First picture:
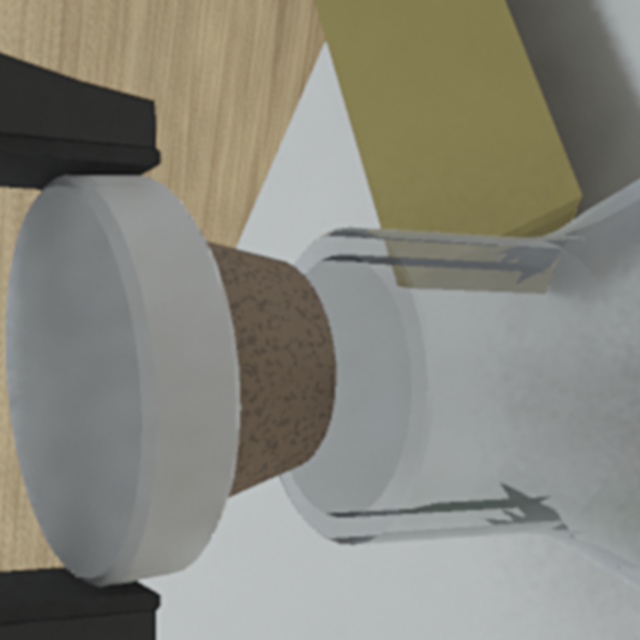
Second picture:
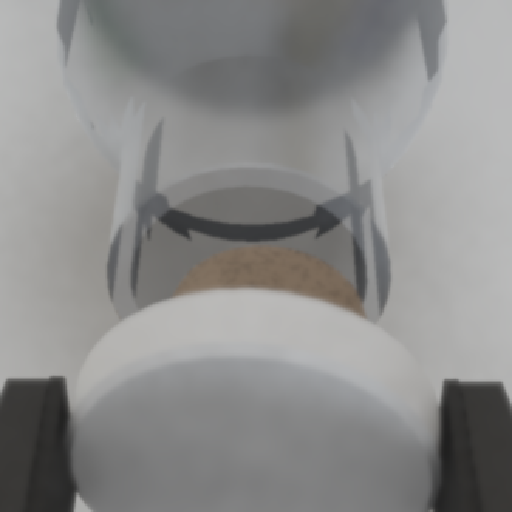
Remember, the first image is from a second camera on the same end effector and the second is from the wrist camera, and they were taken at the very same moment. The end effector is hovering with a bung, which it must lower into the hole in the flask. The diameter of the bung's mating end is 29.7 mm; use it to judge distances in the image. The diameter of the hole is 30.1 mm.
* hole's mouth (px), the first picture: (333, 386)
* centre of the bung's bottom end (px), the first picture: (274, 364)
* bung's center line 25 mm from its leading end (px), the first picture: (65, 382)
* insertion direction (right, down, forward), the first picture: [0.93, 0.00, 0.36]
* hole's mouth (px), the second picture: (248, 284)
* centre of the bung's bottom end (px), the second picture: (268, 319)
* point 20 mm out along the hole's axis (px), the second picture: (247, 393)
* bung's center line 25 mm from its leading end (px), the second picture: (250, 477)
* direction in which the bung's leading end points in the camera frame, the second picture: [0.09, -0.75, 0.65]
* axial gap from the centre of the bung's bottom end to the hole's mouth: 7.3 mm
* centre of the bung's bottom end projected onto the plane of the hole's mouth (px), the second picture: (268, 281)
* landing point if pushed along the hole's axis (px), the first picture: (331, 364)
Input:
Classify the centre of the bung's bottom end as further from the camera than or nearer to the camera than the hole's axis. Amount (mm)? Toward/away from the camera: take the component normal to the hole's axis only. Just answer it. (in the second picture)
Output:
nearer, 0.5 mm
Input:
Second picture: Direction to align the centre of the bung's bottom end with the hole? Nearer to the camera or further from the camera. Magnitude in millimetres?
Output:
further, 0.5 mm
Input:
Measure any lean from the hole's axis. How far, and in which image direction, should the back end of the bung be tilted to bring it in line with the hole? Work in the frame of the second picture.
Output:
5° to the right
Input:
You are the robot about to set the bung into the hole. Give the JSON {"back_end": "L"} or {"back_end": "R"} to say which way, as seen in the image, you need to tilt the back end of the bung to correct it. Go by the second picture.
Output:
{"back_end": "R"}
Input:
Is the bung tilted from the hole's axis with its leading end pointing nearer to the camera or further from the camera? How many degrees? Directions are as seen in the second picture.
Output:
nearer, 4 degrees
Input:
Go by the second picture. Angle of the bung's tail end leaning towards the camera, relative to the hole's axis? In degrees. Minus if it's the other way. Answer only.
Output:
-4
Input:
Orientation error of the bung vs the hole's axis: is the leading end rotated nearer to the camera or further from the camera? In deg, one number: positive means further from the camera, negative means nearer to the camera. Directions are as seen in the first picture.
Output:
4
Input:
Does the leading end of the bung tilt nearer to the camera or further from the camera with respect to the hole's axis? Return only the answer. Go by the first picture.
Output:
further
